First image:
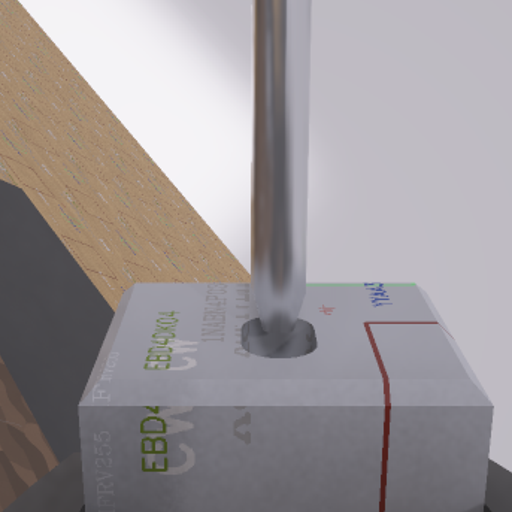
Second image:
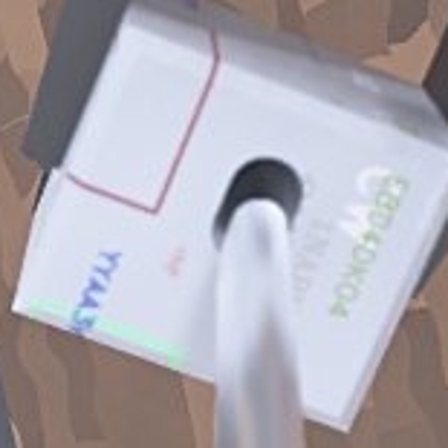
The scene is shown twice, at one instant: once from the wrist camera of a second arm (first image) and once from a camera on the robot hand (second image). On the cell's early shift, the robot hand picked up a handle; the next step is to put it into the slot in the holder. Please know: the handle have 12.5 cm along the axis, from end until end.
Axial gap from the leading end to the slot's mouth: 0.4 mm
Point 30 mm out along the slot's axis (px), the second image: x=277, y=316

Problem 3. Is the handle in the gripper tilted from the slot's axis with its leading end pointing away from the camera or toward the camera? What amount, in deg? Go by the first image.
Toward, 5.3°

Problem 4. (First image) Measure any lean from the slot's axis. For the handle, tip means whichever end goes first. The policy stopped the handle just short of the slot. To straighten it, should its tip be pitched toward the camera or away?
Its tip should be pitched away from the camera.
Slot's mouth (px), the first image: x=278, y=335

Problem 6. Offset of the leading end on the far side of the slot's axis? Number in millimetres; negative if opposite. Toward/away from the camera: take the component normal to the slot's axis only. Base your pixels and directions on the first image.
1.7

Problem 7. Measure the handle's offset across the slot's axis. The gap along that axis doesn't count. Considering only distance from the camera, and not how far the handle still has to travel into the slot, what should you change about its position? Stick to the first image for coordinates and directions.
Move it closer to the camera
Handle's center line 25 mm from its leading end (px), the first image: x=280, y=68
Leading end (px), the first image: x=277, y=325
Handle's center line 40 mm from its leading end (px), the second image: x=258, y=424

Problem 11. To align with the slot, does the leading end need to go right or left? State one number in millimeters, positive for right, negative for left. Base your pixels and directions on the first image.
0.1
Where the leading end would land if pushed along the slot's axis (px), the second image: x=251, y=228
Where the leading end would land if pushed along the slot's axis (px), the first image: x=277, y=329
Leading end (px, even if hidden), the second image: x=251, y=229
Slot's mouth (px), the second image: x=257, y=212
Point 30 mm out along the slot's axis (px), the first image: x=282, y=17

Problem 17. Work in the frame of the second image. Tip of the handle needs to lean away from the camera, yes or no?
Yes

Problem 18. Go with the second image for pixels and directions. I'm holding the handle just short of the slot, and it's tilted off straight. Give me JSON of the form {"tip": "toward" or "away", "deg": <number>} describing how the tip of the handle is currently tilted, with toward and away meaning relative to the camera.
{"tip": "toward", "deg": 4.3}

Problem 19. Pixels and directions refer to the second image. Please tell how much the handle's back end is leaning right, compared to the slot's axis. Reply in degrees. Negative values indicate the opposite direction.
-3.0

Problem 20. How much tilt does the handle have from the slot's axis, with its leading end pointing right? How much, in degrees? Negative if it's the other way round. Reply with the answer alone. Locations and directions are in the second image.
3.0
